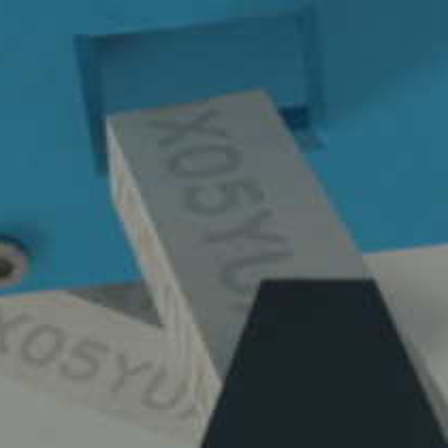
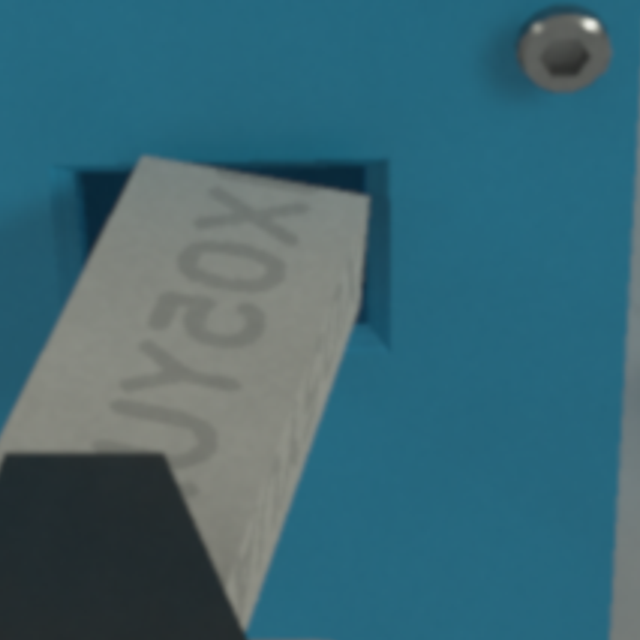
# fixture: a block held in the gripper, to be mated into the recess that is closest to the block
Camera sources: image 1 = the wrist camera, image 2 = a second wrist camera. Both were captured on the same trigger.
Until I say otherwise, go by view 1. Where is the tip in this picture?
[187, 141]
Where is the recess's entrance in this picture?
[204, 92]
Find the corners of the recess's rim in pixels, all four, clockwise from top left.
[90, 45], [301, 20], [312, 138], [110, 161]
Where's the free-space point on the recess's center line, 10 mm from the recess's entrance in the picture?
[208, 148]
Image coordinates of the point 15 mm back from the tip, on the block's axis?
[227, 224]
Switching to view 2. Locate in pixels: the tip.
[251, 230]
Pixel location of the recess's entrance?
[222, 261]
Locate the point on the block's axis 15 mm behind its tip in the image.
[198, 355]
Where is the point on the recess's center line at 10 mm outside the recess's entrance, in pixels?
[219, 344]
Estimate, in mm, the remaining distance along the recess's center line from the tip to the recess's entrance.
2 mm
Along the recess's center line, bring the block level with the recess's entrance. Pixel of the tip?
[251, 213]
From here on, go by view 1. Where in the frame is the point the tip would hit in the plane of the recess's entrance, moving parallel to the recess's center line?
[186, 129]
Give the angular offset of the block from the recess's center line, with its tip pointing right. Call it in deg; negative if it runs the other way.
-13
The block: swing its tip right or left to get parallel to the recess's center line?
Right
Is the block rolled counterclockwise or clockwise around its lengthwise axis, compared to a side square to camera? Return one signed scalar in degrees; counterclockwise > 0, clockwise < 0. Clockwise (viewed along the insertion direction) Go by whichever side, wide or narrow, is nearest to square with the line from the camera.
-20
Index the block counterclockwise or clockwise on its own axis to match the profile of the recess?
Counterclockwise
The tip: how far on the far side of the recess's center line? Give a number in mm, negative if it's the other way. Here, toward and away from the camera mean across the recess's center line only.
4
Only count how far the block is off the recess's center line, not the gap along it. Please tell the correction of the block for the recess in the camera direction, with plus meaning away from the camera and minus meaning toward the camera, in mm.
-4 mm
